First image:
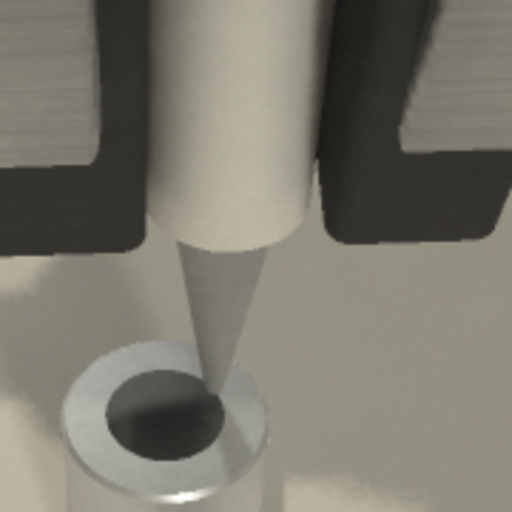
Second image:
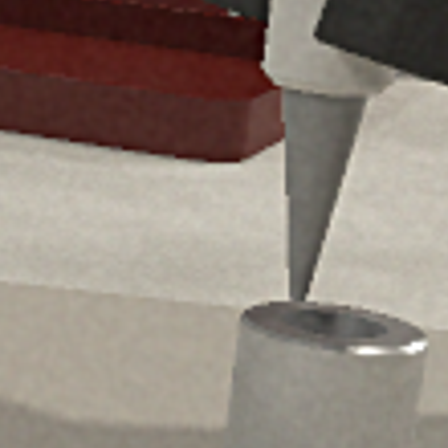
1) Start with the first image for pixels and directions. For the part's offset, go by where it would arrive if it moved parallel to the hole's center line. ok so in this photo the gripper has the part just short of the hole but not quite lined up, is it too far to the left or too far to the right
too far to the right
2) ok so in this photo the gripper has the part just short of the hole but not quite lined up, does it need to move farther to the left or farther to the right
farther to the left
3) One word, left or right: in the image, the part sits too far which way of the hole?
right
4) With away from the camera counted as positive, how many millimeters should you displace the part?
-2.0 mm
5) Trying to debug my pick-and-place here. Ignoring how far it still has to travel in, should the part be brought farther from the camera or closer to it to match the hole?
Closer
